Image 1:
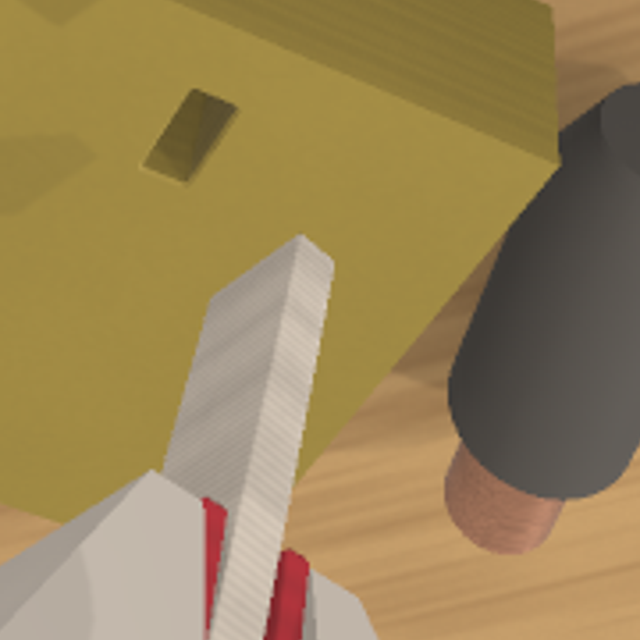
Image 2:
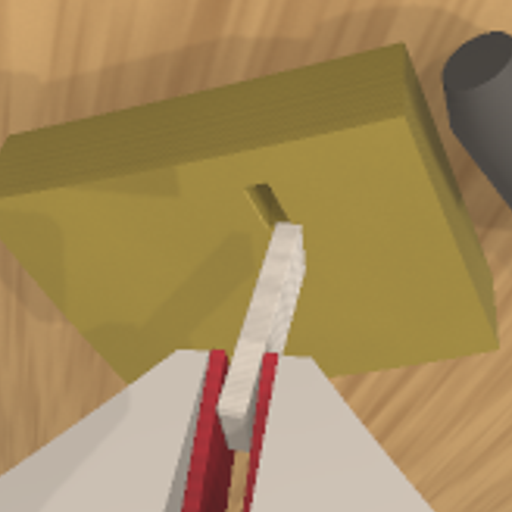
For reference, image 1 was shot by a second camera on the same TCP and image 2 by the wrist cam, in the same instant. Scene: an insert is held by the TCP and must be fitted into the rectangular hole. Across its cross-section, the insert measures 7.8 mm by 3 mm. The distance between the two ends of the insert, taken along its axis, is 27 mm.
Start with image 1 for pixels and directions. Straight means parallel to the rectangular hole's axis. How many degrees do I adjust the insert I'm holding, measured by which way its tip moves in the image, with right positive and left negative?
-4°
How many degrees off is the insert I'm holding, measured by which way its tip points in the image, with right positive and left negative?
4°
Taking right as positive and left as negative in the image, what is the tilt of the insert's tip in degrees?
4°
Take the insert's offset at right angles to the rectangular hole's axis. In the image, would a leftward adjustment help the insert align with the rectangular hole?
Yes
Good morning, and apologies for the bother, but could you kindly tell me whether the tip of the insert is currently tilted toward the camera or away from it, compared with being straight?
Away
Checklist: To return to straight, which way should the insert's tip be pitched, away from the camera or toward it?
The tip should be pitched 6° toward the camera.
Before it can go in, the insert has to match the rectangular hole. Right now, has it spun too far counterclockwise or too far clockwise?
clockwise
